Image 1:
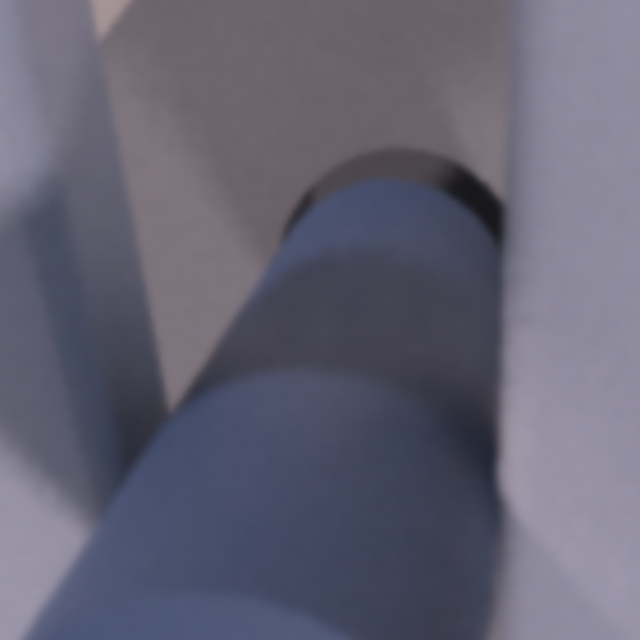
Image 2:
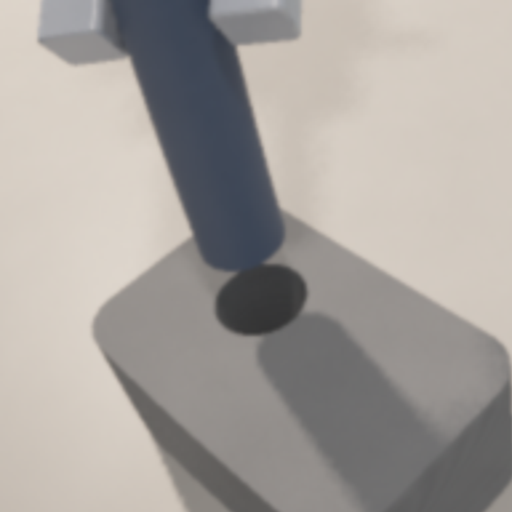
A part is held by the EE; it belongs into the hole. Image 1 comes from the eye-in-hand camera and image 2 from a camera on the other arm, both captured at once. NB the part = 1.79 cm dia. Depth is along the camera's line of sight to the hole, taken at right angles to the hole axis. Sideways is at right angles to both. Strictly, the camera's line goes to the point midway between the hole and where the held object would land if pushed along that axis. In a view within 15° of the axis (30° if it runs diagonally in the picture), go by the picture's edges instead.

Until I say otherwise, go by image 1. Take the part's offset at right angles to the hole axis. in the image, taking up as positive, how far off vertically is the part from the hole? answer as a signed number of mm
+1 mm
